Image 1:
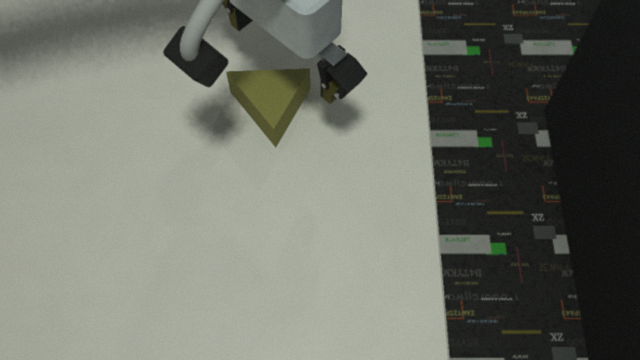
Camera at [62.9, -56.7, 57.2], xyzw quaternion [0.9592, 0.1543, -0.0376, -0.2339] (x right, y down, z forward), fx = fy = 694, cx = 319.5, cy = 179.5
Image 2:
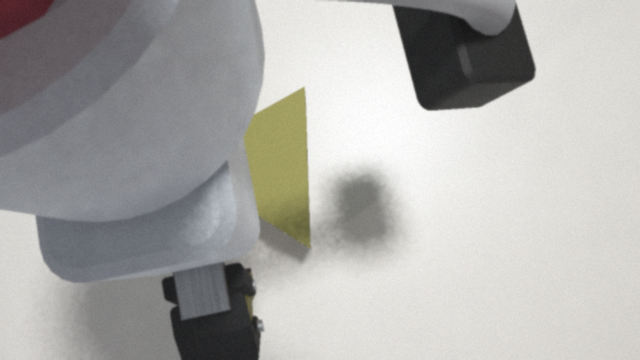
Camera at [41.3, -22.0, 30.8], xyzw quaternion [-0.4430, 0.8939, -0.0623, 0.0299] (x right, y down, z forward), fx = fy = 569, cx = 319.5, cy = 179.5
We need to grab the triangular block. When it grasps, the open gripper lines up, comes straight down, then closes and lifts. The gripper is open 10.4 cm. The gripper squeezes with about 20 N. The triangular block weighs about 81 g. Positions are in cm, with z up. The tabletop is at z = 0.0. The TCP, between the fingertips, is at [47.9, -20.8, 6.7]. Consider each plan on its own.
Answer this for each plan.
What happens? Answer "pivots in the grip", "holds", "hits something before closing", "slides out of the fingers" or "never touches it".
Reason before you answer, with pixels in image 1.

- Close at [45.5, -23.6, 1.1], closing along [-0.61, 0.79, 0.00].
Open fingertips: [241, 66] and [273, 152]
Their height above the table: 1.1 cm
Way in: clear.
The fingers overlap it by 2.3 cm from their tips.
Width at the pads: 7.4 cm
Once gripped, the pads press on it about 10° from head-on.
Weight: about 81 g
Center of mass: [271, 99], 1.6 cm horizontally from the middle of where it's gripped
The pads can hold that.
Answer: holds

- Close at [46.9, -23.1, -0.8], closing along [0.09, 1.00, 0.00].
Open fingertips: [249, 159] and [294, 77]
Their height above the table: -0.8 cm
Way in: a finger hits the table at [303, 76].
Answer: hits something before closing

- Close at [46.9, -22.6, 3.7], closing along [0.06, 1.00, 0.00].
Open fingertips: [249, 132] and [293, 47]
Their height above the table: 3.7 cm
Way in: clear.
Between the pads: nothing. They close 0.3 cm short of it.
Answer: never touches it

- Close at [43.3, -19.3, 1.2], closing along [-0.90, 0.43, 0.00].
Open fingertips: [216, 38] and [288, 97]
Their height above the table: 1.2 cm
Way in: a finger hits the triangular block at [279, 91].
Answer: hits something before closing

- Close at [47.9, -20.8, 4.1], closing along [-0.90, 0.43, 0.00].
Open fingertips: [250, 42] and [328, 105]
Their height above the table: 4.1 cm
Way in: clear.
Between the pads: nothing. They close 0.7 cm short of it.
Answer: never touches it
